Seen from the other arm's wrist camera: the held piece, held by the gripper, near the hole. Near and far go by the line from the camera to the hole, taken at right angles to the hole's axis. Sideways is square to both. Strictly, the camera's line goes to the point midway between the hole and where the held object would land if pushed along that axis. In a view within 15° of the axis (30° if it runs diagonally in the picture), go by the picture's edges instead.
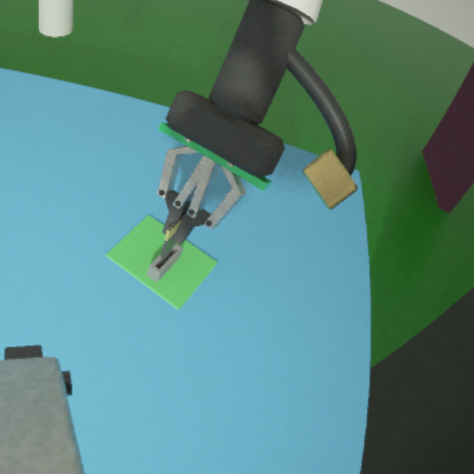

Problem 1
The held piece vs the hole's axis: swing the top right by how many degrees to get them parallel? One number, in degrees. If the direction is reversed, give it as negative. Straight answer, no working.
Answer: 2

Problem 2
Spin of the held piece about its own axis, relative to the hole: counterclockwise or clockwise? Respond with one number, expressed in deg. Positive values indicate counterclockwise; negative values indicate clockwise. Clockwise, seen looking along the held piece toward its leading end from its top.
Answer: -1

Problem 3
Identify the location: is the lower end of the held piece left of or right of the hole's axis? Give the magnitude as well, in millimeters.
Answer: right, 0.5 mm

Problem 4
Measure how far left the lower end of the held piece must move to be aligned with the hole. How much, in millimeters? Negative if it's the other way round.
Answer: 0.5

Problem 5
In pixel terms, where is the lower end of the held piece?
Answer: (170, 248)

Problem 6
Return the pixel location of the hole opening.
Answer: (166, 256)

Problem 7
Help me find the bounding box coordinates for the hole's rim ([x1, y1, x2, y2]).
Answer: [155, 245, 178, 268]

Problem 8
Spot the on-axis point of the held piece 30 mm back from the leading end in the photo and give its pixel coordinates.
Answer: (177, 223)

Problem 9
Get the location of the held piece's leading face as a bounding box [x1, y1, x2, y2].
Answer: [160, 238, 180, 258]

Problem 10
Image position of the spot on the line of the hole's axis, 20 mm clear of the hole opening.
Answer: (171, 241)

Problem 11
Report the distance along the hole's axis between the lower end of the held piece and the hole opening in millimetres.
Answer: 9.8 mm

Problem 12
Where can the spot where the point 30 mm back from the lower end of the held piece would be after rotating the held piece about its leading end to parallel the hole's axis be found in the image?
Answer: (178, 224)

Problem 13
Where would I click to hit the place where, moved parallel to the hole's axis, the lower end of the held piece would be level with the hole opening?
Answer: (167, 255)
